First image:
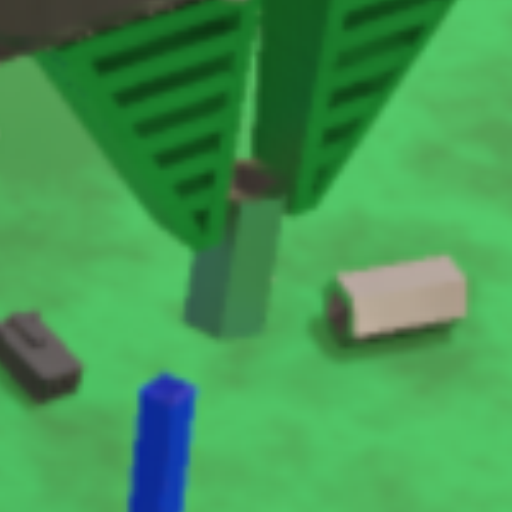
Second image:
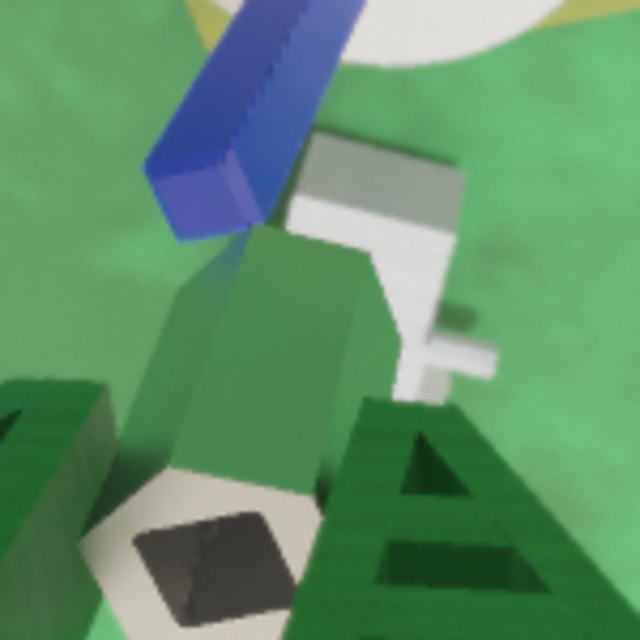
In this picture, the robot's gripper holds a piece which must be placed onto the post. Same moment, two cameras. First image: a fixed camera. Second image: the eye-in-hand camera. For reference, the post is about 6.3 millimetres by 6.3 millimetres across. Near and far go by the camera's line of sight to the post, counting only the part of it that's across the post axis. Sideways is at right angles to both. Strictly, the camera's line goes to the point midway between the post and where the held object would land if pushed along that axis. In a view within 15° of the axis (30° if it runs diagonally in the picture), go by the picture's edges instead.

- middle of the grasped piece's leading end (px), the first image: (224, 318)
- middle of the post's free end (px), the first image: (168, 384)
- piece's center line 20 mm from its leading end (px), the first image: (243, 201)
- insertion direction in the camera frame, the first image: [0.01, 0.78, 0.62]
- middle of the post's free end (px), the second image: (200, 202)
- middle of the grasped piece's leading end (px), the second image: (293, 312)
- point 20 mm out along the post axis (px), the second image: (102, 384)
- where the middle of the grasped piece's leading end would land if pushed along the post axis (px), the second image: (327, 228)
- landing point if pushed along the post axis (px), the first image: (218, 372)
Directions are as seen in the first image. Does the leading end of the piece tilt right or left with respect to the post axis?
left
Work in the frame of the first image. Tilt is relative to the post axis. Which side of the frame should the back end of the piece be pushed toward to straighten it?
Left
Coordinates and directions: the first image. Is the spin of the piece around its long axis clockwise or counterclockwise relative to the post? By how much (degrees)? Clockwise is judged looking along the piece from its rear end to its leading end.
clockwise, 1°
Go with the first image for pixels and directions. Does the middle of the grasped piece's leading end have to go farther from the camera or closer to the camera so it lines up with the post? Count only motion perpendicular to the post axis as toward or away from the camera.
closer
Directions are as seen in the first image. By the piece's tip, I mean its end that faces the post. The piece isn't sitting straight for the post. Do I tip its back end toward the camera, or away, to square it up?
Toward
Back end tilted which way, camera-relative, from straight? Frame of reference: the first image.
Away from the camera.
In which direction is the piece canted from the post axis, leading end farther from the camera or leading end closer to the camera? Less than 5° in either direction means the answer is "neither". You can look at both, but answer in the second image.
neither
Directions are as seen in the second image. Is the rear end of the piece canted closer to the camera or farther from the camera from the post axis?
closer
